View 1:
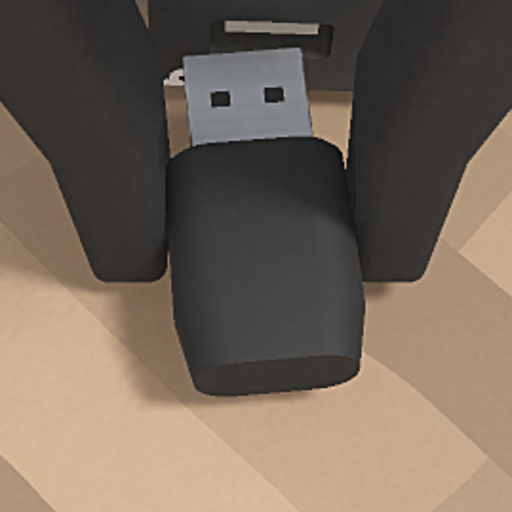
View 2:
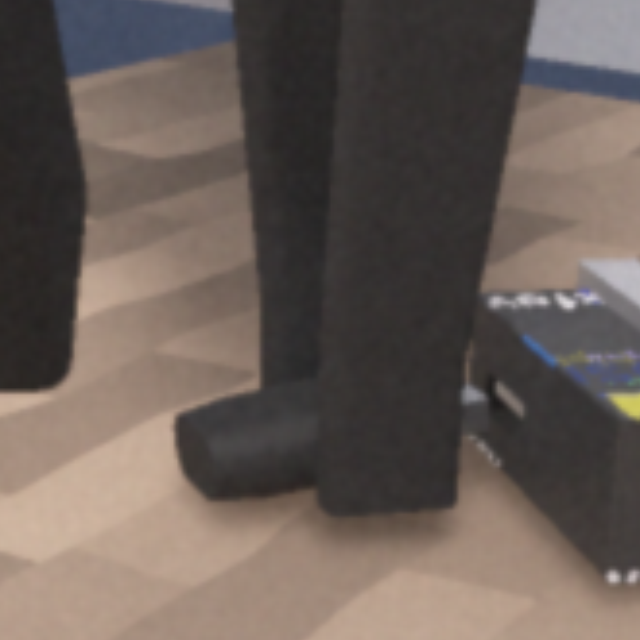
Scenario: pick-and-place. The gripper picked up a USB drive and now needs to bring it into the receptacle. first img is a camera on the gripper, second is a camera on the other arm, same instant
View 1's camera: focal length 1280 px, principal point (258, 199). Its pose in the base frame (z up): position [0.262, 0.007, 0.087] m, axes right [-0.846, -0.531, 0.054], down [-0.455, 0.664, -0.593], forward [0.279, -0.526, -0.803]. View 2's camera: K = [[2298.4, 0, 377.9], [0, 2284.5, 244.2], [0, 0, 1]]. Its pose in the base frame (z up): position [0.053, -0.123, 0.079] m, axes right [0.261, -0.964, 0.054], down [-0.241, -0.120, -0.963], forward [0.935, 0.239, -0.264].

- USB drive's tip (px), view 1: (242, 63)
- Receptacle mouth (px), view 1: (271, 39)
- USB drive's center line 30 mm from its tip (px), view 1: (272, 332)
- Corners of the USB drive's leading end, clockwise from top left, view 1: (182, 54), (301, 45), (299, 71), (184, 80)
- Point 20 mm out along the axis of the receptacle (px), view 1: (272, 194)
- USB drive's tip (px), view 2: (467, 400)
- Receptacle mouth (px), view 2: (503, 407)
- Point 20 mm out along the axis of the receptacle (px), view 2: (340, 416)
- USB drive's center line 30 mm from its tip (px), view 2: (229, 449)
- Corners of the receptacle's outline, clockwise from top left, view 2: (487, 369), (523, 404), (520, 446), (484, 410)
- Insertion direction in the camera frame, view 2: [0.95, -0.03, 0.30]
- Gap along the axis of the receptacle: 3.4 mm
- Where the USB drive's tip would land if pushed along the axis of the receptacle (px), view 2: (494, 399)
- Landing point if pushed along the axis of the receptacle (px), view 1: (242, 39)
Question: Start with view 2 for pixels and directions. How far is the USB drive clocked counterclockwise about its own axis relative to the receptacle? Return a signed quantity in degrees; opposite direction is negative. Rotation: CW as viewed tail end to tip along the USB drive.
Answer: 3
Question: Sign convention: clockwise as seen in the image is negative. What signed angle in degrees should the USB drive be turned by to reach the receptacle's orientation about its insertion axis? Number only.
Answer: -3
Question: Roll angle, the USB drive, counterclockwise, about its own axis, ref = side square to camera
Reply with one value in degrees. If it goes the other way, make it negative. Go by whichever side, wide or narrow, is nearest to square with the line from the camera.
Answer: -20
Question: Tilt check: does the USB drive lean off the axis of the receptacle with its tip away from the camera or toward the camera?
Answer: Away
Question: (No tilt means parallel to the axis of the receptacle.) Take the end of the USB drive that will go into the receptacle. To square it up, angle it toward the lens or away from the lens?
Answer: Toward the lens
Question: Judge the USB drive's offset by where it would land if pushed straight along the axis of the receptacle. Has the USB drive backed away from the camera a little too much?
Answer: Yes
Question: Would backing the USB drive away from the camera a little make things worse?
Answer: Yes
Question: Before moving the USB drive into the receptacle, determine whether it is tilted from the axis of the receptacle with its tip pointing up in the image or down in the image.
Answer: Up
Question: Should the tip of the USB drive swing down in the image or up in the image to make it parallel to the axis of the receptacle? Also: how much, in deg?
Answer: Down, 8°
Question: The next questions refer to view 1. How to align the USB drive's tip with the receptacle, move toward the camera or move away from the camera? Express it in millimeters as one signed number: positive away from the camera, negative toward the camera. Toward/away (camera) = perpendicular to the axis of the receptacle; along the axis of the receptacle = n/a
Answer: 0.1
